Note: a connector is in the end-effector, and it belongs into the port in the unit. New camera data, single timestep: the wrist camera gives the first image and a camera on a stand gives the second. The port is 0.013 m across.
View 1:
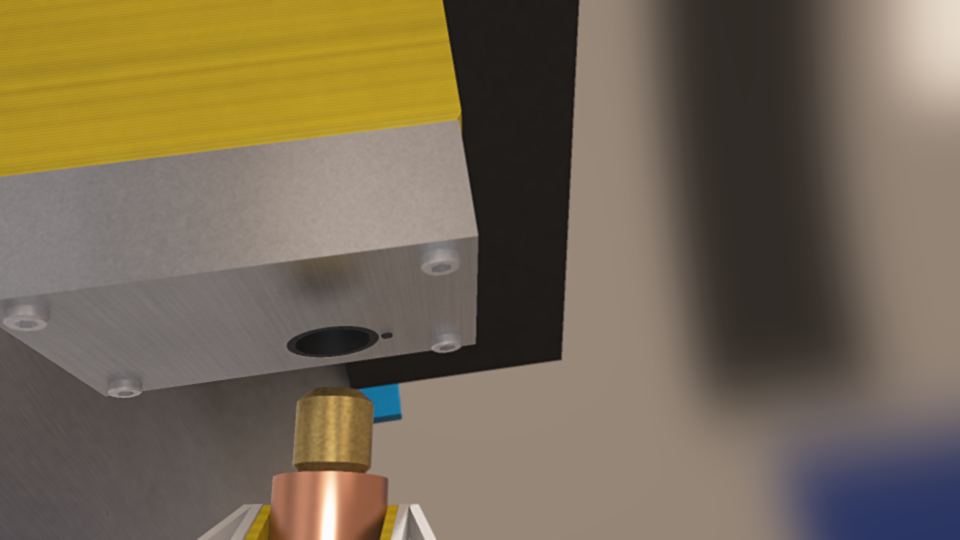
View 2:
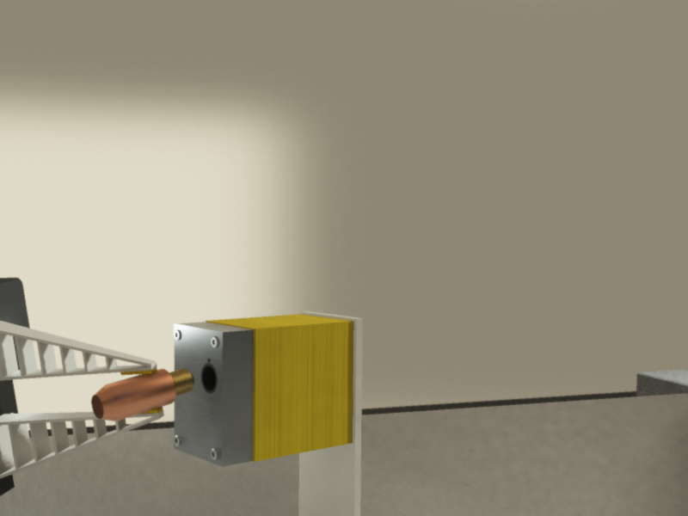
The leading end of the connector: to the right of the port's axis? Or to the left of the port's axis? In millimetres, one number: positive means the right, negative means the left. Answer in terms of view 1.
0
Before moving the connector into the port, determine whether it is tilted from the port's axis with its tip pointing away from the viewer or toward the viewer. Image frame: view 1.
toward
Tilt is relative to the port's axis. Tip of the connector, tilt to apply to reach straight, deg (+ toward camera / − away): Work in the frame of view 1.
-3°
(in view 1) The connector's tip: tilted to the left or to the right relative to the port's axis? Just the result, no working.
right
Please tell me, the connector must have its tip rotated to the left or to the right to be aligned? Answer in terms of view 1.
To the left.
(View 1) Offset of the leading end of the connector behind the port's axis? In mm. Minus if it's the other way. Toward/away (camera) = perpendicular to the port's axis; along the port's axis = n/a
-3
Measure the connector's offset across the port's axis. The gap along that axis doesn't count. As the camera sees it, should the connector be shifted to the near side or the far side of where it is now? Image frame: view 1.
the far side
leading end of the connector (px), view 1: [336, 392]
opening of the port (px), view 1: [333, 342]
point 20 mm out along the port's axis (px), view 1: [343, 456]
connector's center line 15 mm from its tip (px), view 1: [331, 485]
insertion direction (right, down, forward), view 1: [-0.15, -0.91, 0.38]
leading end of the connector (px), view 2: [189, 379]
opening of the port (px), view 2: [209, 378]
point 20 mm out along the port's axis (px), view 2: [174, 382]
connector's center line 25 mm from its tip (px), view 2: [146, 392]
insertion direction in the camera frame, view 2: [0.76, -0.02, 0.64]
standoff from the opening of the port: 10 mm
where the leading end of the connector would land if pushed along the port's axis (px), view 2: [206, 377]
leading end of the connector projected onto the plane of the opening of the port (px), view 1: [331, 336]
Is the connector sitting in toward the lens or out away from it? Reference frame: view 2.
out
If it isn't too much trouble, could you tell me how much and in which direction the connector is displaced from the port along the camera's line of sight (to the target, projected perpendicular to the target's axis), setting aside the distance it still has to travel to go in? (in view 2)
3 mm away from the camera
